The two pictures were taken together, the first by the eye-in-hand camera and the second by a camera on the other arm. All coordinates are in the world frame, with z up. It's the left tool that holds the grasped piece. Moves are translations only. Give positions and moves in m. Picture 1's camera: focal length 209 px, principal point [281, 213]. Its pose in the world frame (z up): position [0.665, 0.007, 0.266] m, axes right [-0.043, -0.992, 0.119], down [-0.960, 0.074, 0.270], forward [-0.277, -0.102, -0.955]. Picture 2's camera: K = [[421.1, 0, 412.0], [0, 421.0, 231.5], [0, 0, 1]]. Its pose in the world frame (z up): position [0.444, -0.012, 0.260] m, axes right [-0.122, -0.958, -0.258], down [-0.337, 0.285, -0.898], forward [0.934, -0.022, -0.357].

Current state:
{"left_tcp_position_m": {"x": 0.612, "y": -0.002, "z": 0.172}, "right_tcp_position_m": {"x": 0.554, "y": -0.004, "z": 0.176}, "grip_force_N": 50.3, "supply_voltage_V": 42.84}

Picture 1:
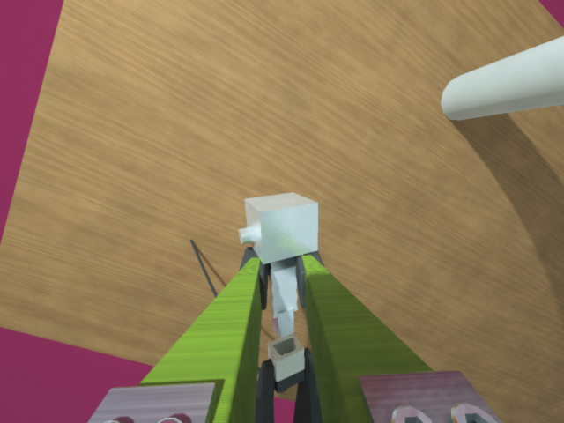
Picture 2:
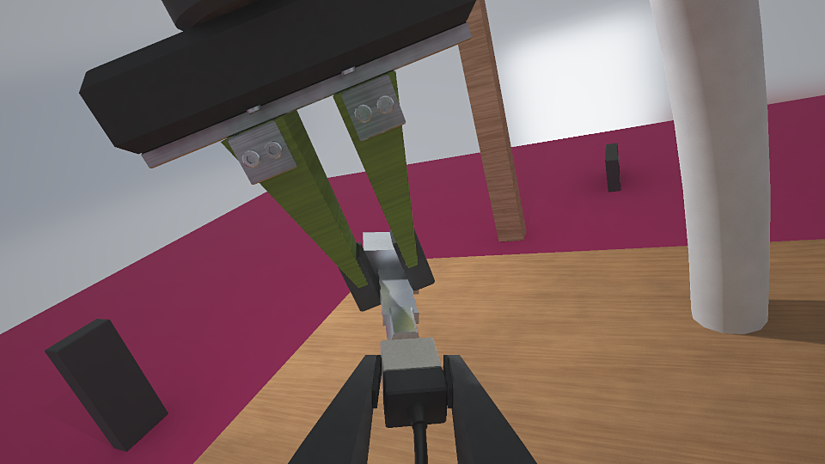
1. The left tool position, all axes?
{"x": 0.612, "y": -0.002, "z": 0.172}
